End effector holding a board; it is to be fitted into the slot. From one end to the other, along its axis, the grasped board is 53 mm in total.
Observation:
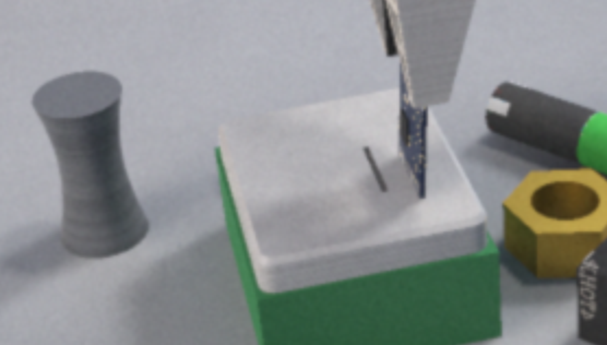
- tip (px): (411, 176)
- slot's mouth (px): (375, 168)
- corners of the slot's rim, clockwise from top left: (362, 147), (368, 146), (388, 191), (382, 192)
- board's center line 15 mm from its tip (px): (412, 130)
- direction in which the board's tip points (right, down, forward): [0.02, 0.88, 0.48]
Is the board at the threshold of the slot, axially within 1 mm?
yes
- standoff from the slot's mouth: 0.5 mm
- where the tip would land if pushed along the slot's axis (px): (411, 177)
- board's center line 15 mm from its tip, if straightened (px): (408, 131)
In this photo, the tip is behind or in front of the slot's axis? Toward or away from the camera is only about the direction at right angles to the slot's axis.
in front
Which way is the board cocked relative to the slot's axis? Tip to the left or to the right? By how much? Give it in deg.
5° left
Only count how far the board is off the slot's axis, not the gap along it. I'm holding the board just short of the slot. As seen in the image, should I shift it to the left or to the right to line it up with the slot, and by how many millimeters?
To the left, 10.2 mm
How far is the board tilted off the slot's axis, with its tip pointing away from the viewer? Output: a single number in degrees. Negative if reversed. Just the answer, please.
-2
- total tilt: 5°
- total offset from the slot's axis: 11.9 mm
